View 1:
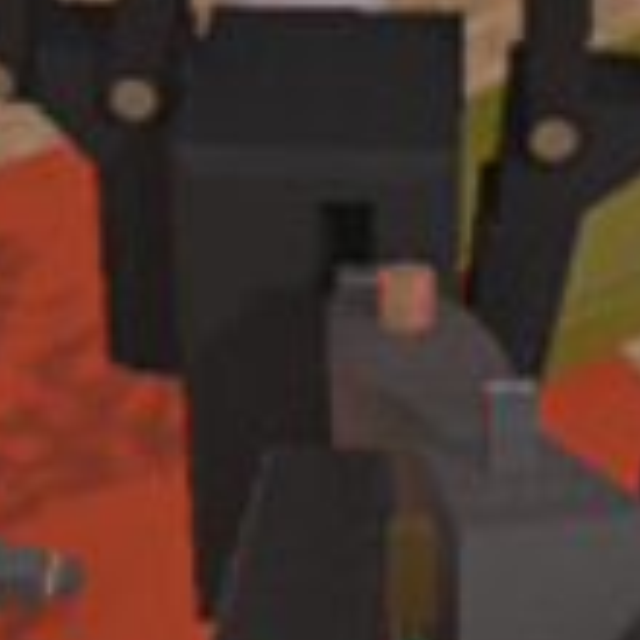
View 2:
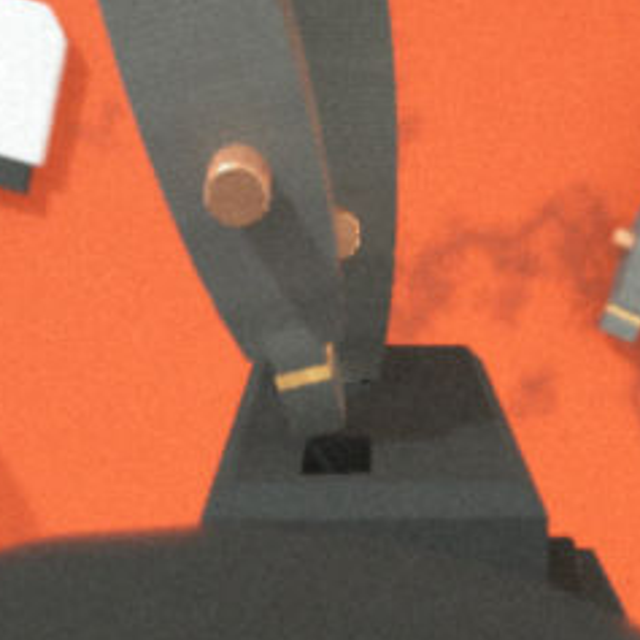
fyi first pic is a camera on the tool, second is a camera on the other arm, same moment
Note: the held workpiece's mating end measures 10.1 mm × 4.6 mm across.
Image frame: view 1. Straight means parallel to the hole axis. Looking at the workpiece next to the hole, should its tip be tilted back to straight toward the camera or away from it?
Its tip should be tilted back toward the camera.

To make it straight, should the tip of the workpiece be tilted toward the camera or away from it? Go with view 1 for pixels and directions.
The tip should be tilted 14.9° toward the camera.

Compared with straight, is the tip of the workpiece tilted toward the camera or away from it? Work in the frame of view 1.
The tip is tilted 14.9° away from the camera.

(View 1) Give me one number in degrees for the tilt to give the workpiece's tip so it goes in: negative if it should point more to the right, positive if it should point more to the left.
-11.9°

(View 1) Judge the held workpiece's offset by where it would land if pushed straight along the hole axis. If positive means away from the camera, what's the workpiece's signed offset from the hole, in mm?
+5.0 mm

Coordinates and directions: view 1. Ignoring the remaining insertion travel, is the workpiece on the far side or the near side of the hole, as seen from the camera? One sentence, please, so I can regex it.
It is on the far side.

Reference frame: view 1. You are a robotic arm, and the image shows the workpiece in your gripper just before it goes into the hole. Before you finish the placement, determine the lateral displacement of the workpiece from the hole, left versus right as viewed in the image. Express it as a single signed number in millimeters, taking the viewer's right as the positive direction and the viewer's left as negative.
+2.0 mm

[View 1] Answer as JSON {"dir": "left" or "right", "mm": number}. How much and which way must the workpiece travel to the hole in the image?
{"dir": "left", "mm": 2.0}
